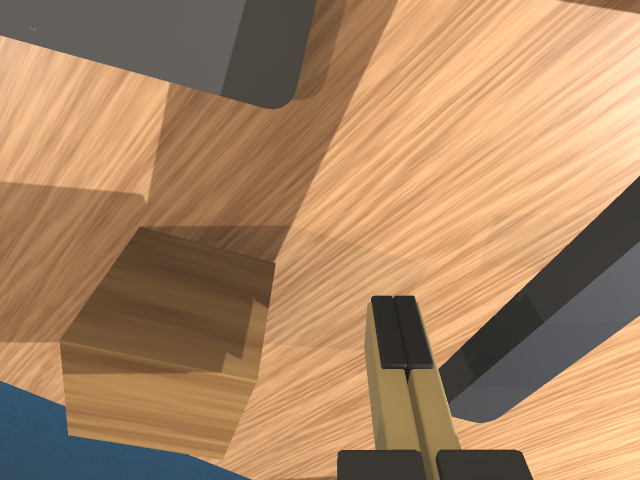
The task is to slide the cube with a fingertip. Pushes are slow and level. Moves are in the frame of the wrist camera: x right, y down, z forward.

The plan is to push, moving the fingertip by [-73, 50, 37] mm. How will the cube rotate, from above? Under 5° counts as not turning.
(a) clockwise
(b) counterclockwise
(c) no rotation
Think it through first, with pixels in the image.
The push goes from [389, 322] to [204, 418].
In the image, it goes mostly left.
The center of mass is at [180, 341]. Projected to the push's height, it's at [168, 375].
The push's line passes below the center of mass.
Pushing left, below the center of mass, turns it clockwise.
Answer: a

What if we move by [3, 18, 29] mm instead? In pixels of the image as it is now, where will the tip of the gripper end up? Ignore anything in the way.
[382, 349]

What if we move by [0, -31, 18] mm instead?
[380, 231]

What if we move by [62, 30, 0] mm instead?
[573, 412]
